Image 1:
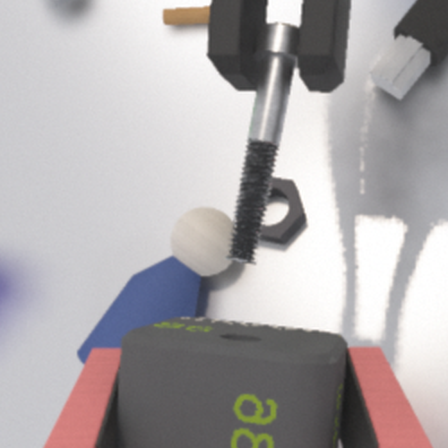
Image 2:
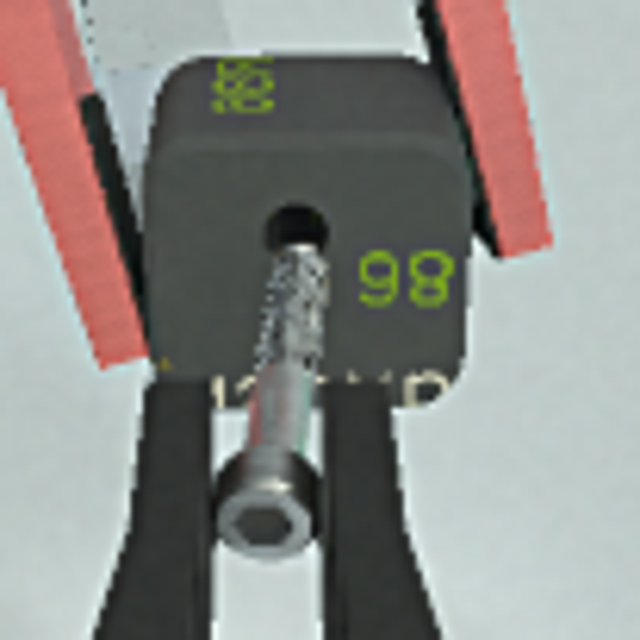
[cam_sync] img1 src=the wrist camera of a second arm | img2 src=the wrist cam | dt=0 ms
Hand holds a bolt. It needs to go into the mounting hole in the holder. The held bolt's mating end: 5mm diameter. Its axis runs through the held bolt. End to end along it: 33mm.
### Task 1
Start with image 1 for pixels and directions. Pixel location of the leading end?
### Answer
(240, 262)
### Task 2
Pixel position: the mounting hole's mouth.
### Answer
(241, 337)
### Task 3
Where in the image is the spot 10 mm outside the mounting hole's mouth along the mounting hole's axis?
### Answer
(246, 271)
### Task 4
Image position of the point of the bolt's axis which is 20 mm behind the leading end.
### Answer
(266, 124)
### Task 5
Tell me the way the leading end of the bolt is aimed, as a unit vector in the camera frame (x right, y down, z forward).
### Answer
[-0.18, 0.98, 0.06]
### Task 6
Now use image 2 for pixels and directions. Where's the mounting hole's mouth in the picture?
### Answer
(295, 234)
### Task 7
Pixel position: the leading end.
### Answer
(301, 266)
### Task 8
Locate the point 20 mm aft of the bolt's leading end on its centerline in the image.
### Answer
(281, 408)
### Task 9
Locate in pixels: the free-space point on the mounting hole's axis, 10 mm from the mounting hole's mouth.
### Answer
(297, 286)
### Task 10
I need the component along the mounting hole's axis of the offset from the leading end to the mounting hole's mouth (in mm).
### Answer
11.4
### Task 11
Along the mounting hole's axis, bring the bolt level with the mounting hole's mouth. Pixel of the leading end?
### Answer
(298, 208)
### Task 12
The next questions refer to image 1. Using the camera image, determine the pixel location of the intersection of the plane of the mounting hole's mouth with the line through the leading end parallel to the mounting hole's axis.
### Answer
(234, 339)
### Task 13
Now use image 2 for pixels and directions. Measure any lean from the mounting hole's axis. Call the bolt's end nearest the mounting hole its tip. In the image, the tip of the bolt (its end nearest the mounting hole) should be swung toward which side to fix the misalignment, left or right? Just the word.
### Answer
left
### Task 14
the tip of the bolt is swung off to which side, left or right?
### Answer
right
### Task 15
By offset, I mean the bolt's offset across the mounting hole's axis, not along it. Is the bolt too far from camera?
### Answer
No
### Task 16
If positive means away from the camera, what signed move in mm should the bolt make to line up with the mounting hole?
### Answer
+2.8 mm
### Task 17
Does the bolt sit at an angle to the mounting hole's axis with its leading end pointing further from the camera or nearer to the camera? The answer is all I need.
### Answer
Nearer
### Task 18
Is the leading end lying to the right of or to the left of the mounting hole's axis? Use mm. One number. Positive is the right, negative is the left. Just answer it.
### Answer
0.4
